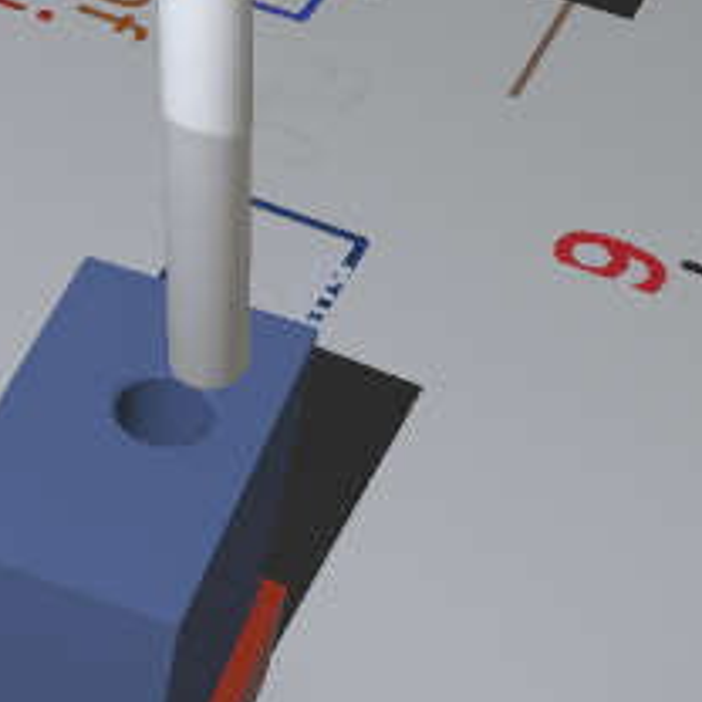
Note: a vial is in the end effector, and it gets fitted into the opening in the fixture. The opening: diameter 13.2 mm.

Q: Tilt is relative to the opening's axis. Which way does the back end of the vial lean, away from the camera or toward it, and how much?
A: Toward the camera, 3 degrees.

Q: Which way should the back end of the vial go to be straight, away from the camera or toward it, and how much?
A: Away from the camera, 3 degrees.

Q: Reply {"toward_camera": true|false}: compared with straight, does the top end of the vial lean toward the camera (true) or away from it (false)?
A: {"toward_camera": true}

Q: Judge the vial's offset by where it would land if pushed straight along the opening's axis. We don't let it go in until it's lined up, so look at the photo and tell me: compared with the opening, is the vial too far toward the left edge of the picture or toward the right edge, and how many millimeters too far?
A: Toward the right edge, 4.7 mm

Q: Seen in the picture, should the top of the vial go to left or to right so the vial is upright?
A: right
